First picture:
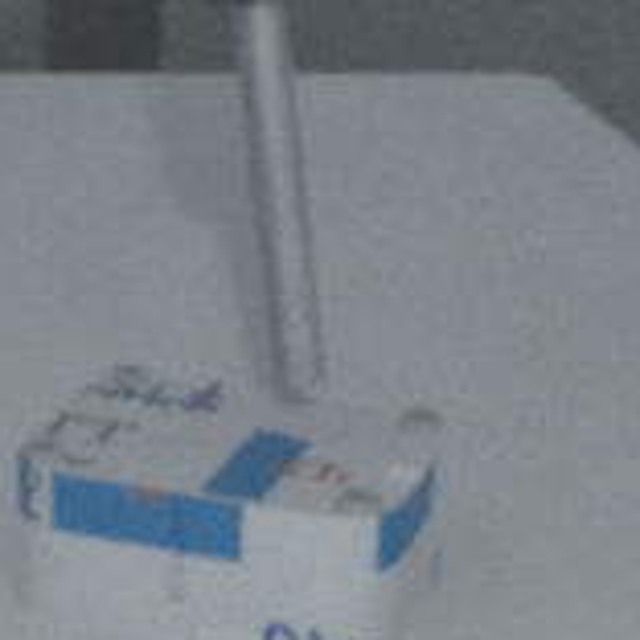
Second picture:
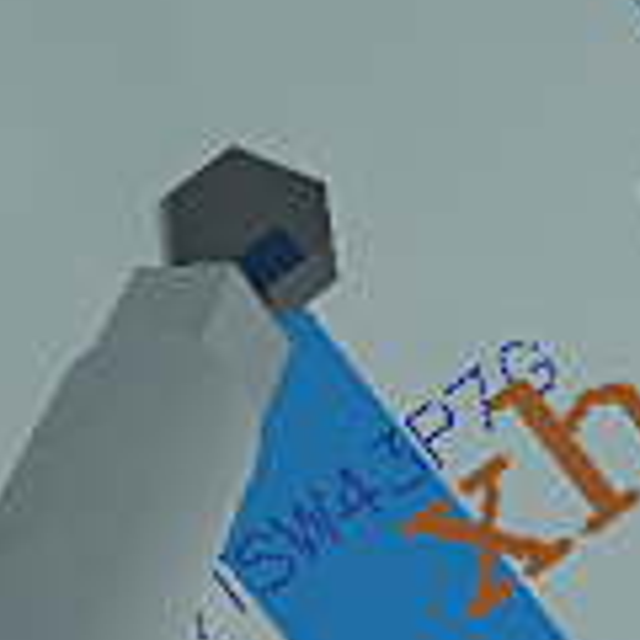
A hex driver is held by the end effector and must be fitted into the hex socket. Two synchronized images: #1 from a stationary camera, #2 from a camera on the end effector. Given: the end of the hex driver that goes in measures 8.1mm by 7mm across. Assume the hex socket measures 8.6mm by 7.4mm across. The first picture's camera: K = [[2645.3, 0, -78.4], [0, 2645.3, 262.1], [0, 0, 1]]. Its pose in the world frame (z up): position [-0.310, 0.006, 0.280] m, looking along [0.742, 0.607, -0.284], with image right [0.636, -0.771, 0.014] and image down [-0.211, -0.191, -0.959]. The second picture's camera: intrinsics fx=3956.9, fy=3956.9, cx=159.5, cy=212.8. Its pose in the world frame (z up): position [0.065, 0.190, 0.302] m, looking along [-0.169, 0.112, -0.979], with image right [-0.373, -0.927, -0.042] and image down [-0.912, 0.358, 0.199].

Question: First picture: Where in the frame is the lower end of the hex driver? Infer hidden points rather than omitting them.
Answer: [300, 381]
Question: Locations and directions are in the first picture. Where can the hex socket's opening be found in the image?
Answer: [316, 434]
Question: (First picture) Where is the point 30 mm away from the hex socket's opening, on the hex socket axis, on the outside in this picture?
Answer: [327, 251]
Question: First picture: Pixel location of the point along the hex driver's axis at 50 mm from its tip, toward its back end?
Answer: [265, 69]
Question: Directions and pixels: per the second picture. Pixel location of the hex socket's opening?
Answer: [245, 242]
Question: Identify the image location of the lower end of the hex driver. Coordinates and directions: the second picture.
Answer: [194, 343]
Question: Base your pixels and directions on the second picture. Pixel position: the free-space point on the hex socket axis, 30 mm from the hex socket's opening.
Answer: [228, 417]
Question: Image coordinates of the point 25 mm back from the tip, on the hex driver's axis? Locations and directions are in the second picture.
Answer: [84, 582]
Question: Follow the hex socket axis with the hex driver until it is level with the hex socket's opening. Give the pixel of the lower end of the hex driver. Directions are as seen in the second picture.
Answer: [201, 297]
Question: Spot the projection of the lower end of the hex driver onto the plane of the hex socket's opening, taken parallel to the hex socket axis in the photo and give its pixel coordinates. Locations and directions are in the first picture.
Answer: [297, 432]
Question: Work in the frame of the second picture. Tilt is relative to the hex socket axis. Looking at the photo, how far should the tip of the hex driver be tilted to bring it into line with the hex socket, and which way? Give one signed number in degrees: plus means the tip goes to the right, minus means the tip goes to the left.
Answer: -7°
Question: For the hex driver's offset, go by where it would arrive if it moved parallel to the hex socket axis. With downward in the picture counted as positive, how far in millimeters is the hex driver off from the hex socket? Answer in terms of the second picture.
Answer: +2 mm
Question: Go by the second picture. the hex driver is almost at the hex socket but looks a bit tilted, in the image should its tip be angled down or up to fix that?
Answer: its tip should be angled down.
